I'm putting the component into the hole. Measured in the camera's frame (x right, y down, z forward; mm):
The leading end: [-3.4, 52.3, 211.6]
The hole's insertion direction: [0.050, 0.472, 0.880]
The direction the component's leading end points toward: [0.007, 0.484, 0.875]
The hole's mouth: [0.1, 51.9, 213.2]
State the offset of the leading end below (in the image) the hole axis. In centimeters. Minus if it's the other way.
0.1

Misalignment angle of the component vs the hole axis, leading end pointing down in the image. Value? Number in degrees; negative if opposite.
1

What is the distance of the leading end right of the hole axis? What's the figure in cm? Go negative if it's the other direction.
-0.3

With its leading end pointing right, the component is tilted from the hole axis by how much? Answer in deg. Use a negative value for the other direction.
-3
